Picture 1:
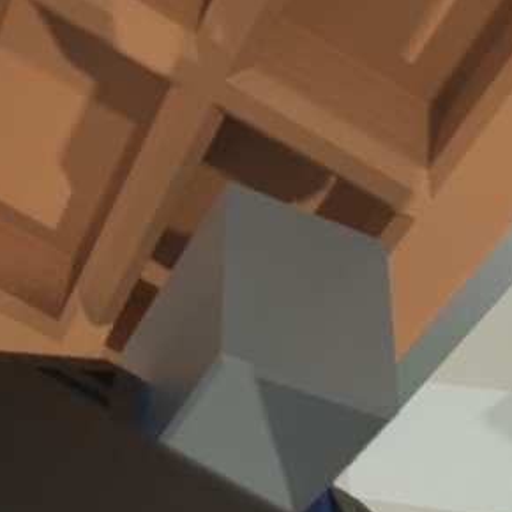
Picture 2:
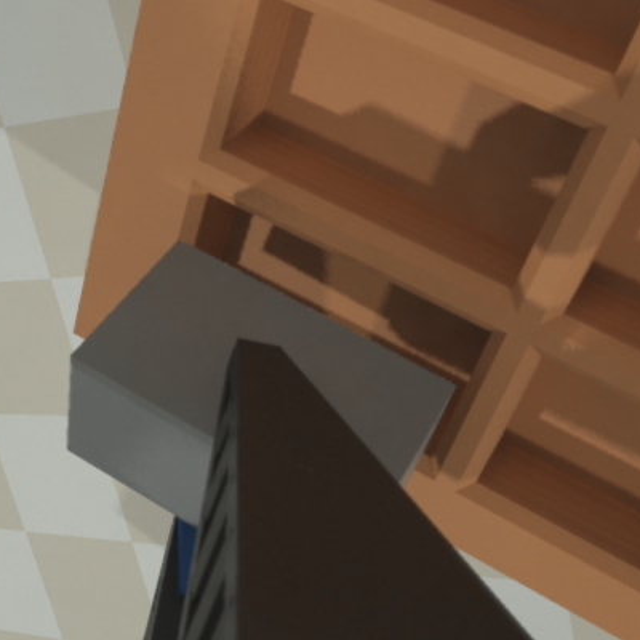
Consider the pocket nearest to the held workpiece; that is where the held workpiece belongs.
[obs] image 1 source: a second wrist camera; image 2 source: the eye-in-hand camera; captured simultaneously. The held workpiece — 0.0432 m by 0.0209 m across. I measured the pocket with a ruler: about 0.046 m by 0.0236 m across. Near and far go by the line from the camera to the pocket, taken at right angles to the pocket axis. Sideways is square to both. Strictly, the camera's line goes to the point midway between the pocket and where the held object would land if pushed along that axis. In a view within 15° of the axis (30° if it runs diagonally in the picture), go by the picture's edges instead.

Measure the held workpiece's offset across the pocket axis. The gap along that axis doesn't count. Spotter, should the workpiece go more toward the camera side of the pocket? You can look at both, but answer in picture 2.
Yes
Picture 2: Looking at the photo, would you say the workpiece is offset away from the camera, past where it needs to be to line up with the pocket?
Yes
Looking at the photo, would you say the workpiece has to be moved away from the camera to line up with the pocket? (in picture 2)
No
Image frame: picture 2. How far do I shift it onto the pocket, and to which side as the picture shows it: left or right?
1 mm to the left
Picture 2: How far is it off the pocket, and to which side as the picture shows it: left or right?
1 mm to the right
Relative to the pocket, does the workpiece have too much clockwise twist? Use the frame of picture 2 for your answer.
Yes.
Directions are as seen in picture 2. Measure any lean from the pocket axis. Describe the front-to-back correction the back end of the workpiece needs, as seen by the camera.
Leaning toward the camera
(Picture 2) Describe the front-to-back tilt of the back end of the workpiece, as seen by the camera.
Leaning away from the camera
